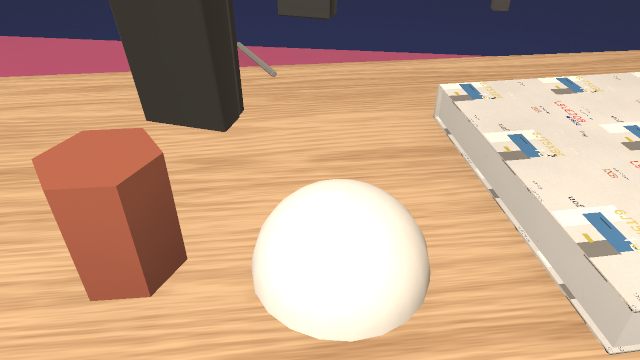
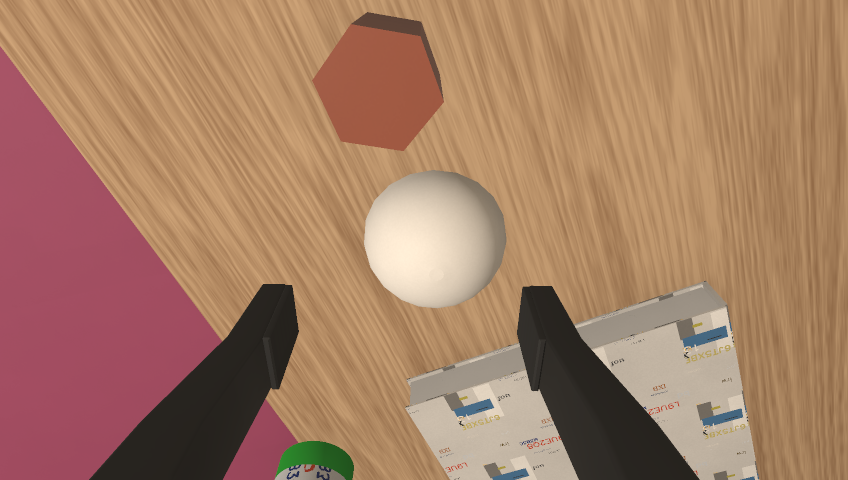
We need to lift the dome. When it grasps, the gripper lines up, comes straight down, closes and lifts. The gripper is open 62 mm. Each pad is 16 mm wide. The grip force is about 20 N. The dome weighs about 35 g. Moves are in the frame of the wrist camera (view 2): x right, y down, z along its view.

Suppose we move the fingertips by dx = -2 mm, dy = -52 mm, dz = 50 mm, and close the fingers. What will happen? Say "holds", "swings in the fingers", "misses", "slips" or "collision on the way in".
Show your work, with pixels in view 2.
Open fingertips: [325, 153] and [490, 154]
Their height above the table: 9 mm
Way in: clear.
Between the pads: nothing. They close 3 mm to the side of it.
Answer: misses
